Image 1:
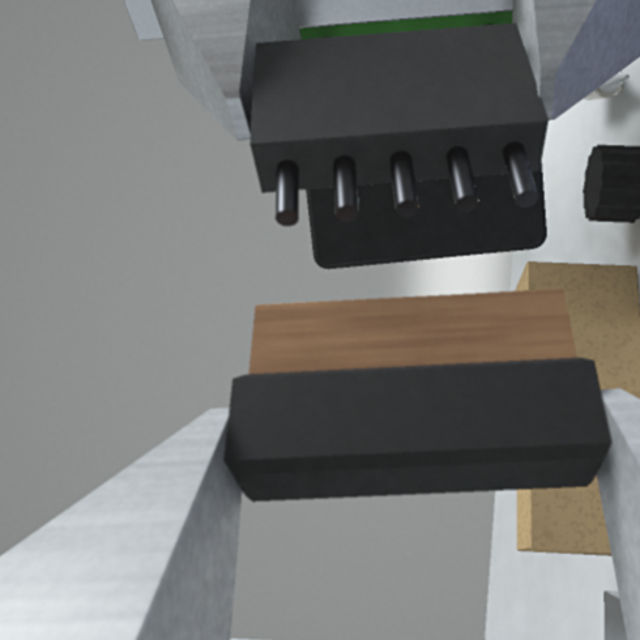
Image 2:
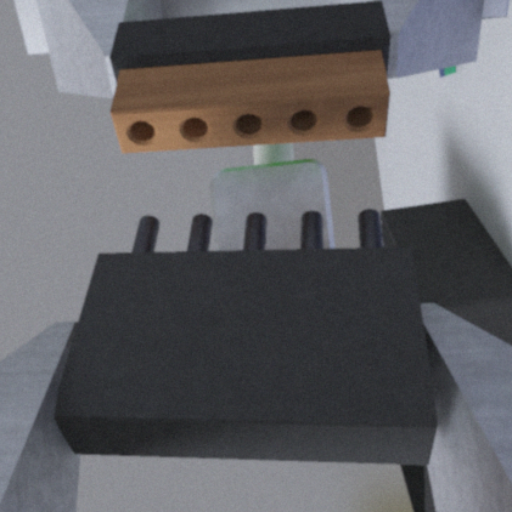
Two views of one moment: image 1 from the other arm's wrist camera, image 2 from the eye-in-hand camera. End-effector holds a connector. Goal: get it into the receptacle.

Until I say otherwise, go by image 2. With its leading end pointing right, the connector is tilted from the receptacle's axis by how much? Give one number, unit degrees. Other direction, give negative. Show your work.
Leading end at [256, 219]
30 mm back along its center line: [242, 402]
If it were straight, that would be at [256, 407]
The difference has a component of 14.3 px left
At about 8.69 px/mm, that's 14.3 / 8.69 = 1.6 mm
Its rear end leans asin(1.6 / 30) = 3° that way, so its leading end points right
So: 3
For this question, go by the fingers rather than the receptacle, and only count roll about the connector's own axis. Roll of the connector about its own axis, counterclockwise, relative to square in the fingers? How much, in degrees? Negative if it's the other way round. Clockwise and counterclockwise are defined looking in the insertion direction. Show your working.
Across its leading end, its midline runs from [140, 223] to [379, 216]
Square in the fingers, that would run from [138, 217] to [379, 222]
So it's rolled about 4° counterclockwise
So: 4
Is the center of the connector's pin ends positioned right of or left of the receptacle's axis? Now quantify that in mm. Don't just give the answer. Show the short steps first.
Leading end at [256, 219], receptacle at [249, 126]
Gap along the axis ≈ 10.8 mm
Pushed straight in, it lands at [256, 169]
Its miss has a component of 7.5 px right
Scale that way ≈ 6.61 px/mm
Offset = 7.5 / 6.61 = 1.1 mm
So: 1.1 mm right
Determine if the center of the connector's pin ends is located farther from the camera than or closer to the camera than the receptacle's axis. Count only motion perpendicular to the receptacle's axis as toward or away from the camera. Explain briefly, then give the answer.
Image 2: leading end at [256, 219], receptacle at [249, 126]
Image 1: leading end at [407, 208], receptacle at [408, 312]
Let g be the gap along the axis, d the offset away from image 2's camera, and s the offset to the right in image 2
s ≈ 1.1 mm
In image 2 it looks 13.4 mm out along the axis: 0.62 g + 0.78 d - 0.01 s = 13.4
In image 1 it looks 13.8 mm out along the axis: 0.82 g + 0.58 d + 0.04 s = 13.8
Solving: g = 10.5 mm, d = 8.8 mm
So: farther
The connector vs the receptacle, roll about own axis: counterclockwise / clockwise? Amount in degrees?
1° counterclockwise
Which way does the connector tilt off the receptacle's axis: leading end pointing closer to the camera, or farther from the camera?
farther
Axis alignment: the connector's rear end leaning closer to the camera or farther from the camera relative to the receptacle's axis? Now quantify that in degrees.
2° closer
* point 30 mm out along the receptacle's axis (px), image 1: [400, 158]
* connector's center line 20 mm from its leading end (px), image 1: [394, 114]
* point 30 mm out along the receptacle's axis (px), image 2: [247, 288]
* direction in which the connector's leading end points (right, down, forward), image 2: [0.09, -0.73, 0.68]
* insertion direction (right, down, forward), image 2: [0.04, -0.75, 0.66]
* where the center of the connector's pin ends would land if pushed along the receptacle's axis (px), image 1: [410, 272]
